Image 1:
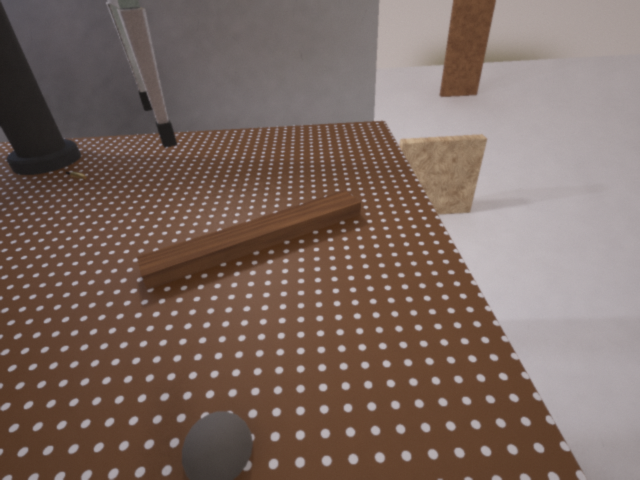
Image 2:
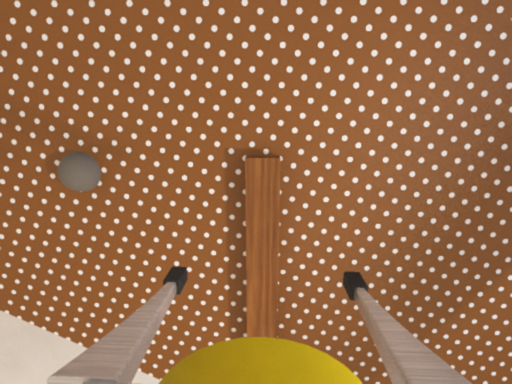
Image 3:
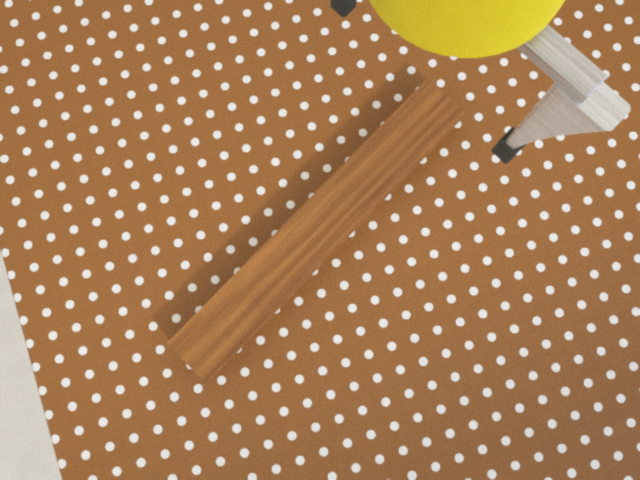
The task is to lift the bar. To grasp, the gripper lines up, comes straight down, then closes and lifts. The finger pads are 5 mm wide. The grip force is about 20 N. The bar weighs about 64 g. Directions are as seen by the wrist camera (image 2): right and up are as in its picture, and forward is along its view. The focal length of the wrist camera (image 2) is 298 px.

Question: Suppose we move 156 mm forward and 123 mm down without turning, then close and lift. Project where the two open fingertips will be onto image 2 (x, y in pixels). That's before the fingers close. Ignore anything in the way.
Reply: [220, 347] and [299, 350]

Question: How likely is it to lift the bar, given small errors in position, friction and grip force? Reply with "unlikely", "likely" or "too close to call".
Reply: likely

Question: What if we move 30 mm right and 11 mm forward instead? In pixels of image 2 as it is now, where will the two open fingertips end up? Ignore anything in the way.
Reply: [243, 268] and [389, 272]

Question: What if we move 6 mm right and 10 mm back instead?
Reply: [195, 278] and [361, 283]

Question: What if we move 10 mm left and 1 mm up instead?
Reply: [169, 272] and [323, 276]

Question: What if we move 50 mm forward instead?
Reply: [203, 254] and [322, 257]

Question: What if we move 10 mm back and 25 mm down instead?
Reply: [183, 326] and [348, 332]

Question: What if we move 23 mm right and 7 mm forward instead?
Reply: [231, 269] and [380, 274]

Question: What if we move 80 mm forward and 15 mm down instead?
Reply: [209, 265] and [313, 268]

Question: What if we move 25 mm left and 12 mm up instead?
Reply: [142, 251] and [297, 255]
